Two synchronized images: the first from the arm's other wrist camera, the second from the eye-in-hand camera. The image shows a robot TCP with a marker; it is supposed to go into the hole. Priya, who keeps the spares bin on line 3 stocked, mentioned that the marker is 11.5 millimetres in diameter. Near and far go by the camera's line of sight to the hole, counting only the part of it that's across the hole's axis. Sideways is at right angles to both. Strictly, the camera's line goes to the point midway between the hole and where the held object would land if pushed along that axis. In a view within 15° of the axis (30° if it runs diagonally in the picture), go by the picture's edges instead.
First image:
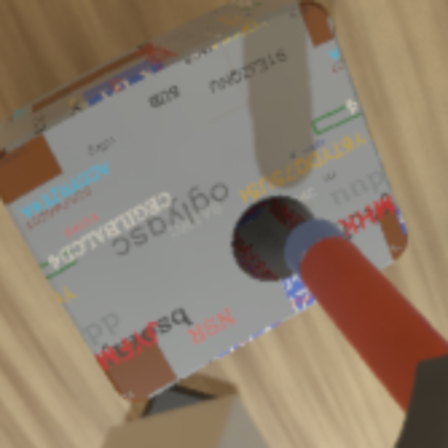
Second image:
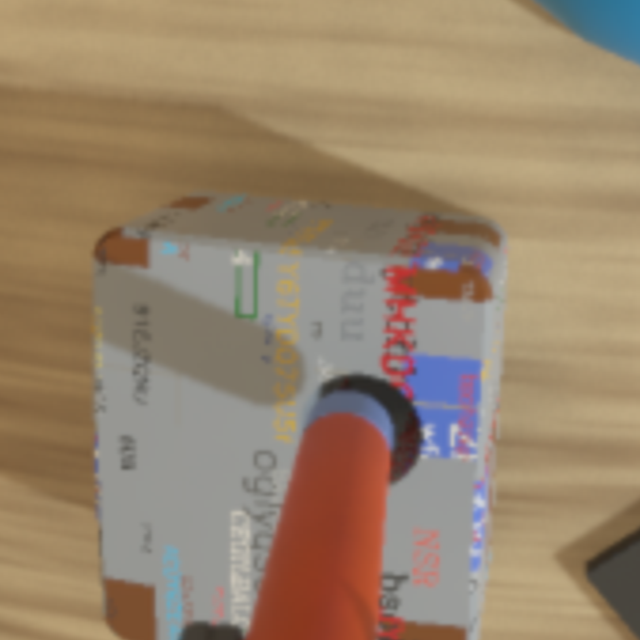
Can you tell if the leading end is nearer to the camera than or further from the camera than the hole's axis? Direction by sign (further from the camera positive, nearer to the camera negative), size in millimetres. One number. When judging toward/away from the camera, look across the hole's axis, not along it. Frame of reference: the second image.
-4.0
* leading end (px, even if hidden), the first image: (312, 245)
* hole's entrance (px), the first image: (275, 239)
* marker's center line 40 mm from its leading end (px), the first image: (406, 354)
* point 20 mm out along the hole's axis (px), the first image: (307, 272)
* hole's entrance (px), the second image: (360, 433)
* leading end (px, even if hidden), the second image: (348, 429)
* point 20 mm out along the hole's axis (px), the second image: (334, 485)
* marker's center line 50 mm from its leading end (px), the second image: (316, 615)
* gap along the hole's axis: 10.5 mm
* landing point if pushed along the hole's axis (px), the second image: (362, 404)
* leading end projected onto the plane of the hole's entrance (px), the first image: (295, 229)
